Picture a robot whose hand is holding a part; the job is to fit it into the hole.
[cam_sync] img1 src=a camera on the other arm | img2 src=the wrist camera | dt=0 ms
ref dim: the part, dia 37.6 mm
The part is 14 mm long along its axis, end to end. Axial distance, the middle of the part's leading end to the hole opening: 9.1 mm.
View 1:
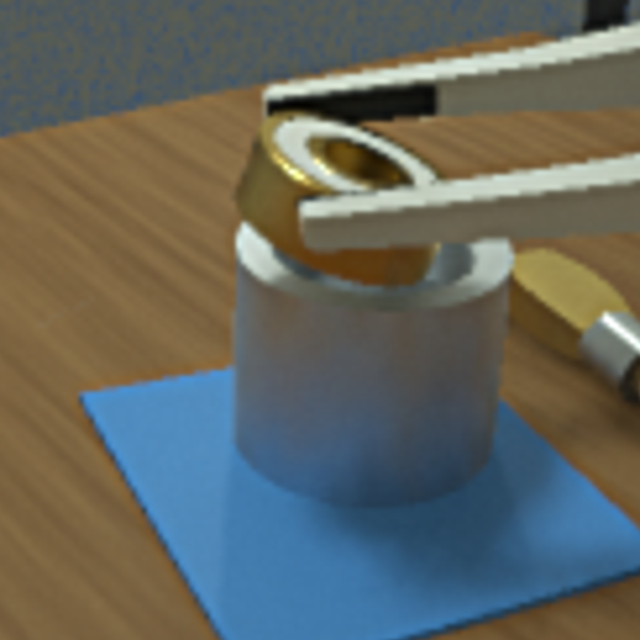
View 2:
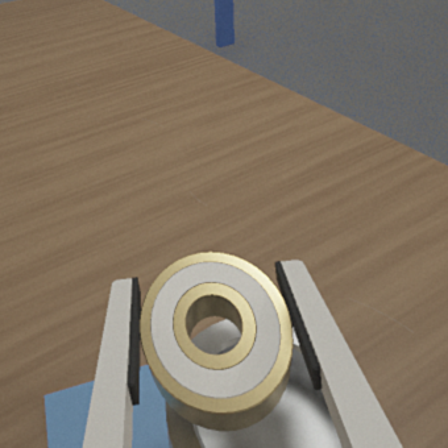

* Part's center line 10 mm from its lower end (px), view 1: [353, 180]
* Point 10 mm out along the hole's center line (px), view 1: [378, 197]
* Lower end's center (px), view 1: [333, 229]
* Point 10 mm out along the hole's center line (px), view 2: [270, 380]
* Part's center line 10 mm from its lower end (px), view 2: [214, 329]

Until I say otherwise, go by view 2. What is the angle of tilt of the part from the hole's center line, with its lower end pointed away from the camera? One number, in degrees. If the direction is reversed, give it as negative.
+18
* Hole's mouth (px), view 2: [270, 407]
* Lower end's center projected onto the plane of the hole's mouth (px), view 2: [217, 368]
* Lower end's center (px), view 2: [216, 344]

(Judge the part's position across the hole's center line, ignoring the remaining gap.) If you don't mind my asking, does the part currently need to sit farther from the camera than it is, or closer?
closer
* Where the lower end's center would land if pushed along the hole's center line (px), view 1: [330, 275]
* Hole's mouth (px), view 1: [375, 246]

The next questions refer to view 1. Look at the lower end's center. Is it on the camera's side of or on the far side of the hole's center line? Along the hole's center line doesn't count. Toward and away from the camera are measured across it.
Camera's side

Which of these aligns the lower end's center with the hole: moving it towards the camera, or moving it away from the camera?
Away
